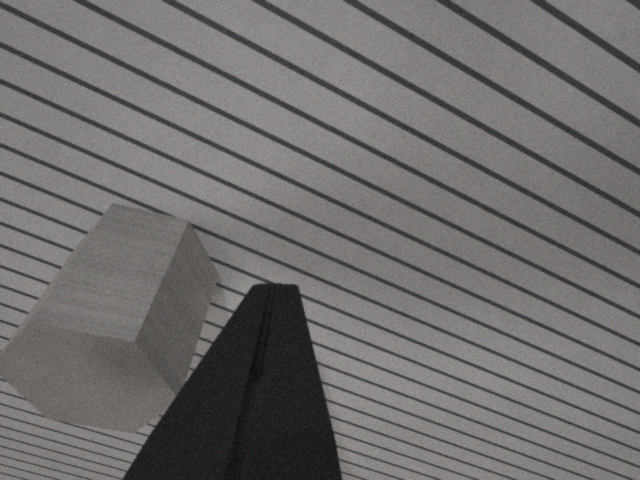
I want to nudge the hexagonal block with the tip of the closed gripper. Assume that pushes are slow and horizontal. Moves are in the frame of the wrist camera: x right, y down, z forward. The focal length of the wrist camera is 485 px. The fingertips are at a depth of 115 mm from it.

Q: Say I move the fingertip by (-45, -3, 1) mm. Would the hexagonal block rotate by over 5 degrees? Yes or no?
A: Yes
